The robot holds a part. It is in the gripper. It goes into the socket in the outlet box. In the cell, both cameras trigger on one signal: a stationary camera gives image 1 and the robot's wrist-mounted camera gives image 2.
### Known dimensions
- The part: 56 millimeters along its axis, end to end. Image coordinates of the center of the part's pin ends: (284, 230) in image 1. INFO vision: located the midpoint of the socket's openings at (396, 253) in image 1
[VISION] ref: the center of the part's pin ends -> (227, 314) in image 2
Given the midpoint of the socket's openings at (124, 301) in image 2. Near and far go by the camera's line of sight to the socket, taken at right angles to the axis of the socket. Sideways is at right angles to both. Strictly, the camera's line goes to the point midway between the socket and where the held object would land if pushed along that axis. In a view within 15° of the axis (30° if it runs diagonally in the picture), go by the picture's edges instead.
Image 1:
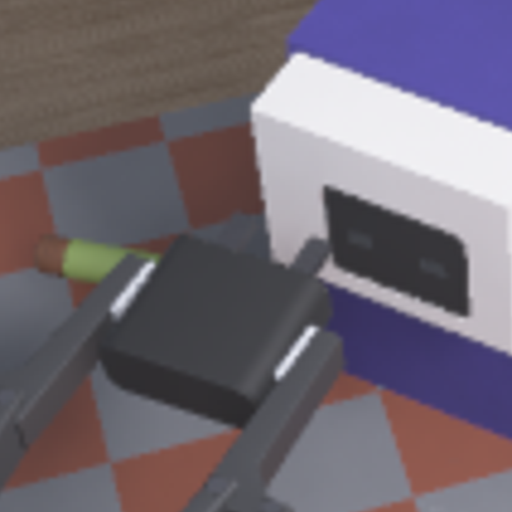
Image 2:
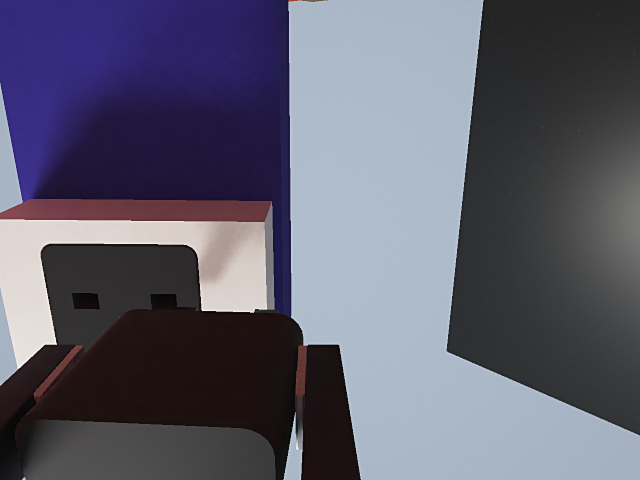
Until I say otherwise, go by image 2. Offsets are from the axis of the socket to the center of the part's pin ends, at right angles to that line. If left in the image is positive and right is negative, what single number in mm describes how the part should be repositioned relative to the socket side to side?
+26 mm
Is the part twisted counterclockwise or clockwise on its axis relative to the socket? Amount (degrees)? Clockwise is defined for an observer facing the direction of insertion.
counterclockwise, 1 degree
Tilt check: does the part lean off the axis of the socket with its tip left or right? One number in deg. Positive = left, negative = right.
-3
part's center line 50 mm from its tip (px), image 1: (189, 373)
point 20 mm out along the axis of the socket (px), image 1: (357, 307)
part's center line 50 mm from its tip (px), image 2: (158, 443)
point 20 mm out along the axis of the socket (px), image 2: (94, 337)
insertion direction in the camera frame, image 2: [0.00, -0.32, 0.95]
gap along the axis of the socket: 6 mm
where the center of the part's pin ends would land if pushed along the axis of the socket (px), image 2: (231, 303)
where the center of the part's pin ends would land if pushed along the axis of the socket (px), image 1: (297, 213)
